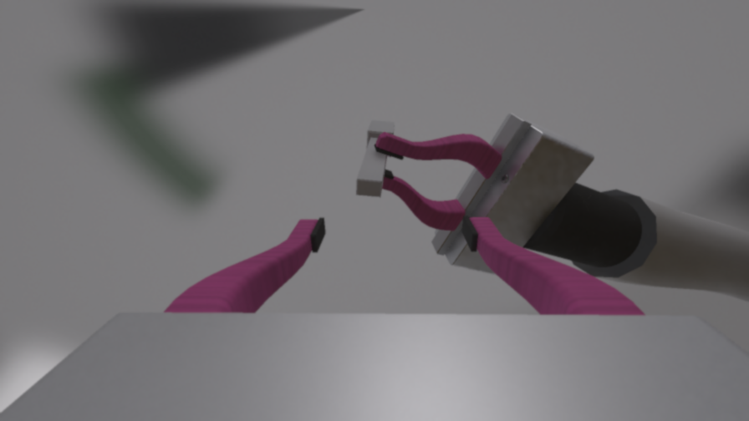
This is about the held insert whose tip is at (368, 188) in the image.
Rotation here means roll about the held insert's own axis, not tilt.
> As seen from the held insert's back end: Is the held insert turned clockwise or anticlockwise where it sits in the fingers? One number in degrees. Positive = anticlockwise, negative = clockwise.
-19

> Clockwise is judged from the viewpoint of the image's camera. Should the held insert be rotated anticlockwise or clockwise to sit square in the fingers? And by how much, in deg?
19° clockwise

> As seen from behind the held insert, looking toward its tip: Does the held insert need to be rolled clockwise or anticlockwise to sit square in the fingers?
anticlockwise
